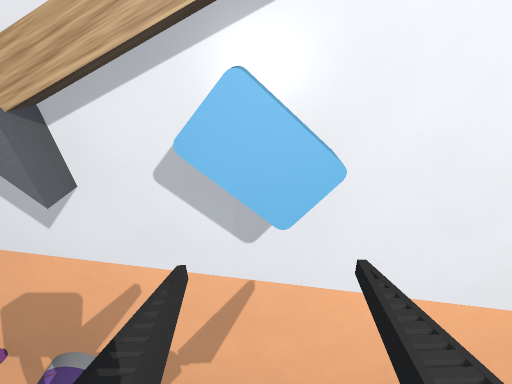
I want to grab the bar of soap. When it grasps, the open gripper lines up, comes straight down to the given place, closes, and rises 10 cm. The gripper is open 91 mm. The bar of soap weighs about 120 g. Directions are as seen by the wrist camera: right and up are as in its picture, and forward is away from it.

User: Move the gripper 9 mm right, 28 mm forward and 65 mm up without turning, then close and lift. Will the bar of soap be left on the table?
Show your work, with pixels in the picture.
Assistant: Open fingertips: [212, 158] and [354, 153]
Their height above the table: 12 mm
Way in: a finger hits the bar of soap at [210, 174].
Answer: Yes

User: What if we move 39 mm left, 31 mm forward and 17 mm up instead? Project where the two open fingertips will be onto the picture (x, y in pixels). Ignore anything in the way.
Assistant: [140, 231] and [279, 226]

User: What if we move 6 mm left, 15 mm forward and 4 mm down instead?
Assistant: [183, 272] and [337, 267]
